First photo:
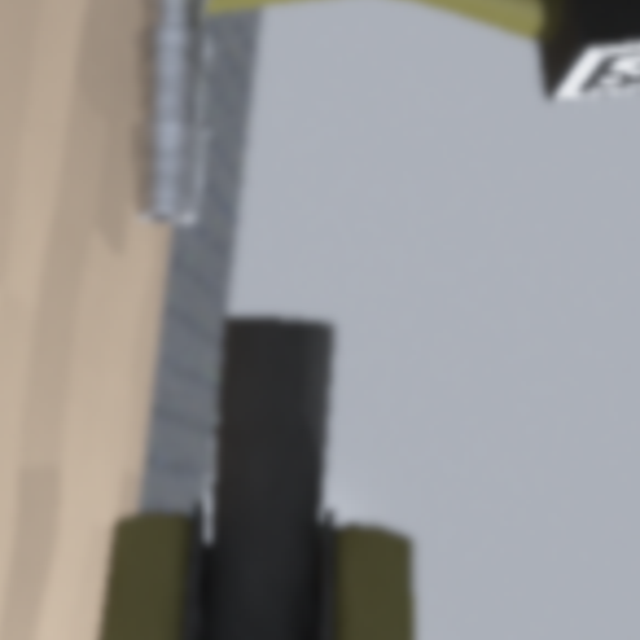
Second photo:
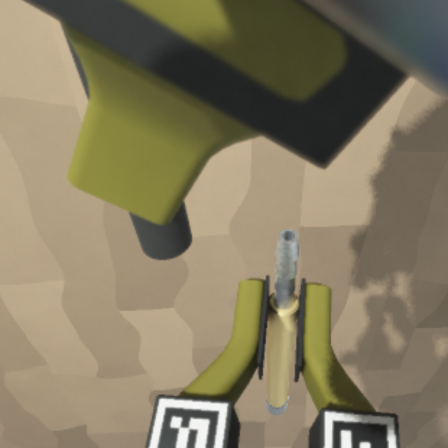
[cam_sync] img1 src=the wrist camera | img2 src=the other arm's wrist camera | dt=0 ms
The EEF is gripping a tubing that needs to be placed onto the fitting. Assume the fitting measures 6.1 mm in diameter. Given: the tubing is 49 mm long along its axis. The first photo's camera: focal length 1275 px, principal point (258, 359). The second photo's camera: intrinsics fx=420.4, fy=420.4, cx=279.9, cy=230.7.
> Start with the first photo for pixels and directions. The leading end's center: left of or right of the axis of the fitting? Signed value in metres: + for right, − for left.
0.0103
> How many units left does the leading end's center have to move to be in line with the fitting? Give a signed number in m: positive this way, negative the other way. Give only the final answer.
0.0103
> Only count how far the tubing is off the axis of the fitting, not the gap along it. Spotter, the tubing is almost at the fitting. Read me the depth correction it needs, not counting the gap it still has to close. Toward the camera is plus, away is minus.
+26.3 mm
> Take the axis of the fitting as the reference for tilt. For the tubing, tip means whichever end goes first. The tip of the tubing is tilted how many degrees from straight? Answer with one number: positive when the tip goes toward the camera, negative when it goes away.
+2°
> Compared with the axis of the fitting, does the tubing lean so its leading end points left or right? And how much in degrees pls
right, 2°
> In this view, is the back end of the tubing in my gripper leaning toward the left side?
Yes
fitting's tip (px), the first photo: (165, 218)
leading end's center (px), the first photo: (280, 320)
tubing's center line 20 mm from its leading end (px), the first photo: (265, 522)
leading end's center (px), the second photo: (167, 241)
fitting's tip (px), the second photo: (288, 235)
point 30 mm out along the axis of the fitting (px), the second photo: (296, 133)
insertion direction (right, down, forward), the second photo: [-0.03, 0.66, 0.75]
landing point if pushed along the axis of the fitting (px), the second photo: (171, 255)
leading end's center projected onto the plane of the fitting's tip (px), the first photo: (281, 268)
